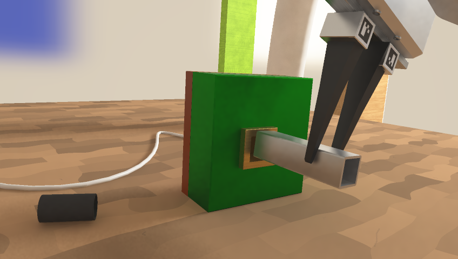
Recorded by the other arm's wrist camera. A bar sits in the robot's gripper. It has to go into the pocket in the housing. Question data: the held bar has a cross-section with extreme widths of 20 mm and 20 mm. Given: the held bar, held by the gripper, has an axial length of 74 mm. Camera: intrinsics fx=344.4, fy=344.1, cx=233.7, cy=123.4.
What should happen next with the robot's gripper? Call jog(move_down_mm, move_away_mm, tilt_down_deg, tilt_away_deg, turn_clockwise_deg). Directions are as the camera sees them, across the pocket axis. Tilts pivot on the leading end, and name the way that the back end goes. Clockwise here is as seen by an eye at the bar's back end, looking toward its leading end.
jog(4.4, 1.7, 1, -7, -4)
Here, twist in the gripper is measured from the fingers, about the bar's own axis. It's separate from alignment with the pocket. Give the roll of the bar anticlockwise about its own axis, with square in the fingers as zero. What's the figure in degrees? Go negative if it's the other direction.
17
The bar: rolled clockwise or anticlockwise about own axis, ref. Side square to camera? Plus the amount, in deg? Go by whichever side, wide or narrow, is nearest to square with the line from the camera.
anticlockwise, 14 degrees
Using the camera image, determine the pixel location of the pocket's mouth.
[261, 148]
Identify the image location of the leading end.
[264, 143]
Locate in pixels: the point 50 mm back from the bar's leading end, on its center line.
[317, 161]
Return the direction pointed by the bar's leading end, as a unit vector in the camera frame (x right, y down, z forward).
[-0.64, -0.19, 0.74]
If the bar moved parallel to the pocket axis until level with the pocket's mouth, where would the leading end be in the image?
[261, 142]
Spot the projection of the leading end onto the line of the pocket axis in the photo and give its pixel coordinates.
[263, 149]
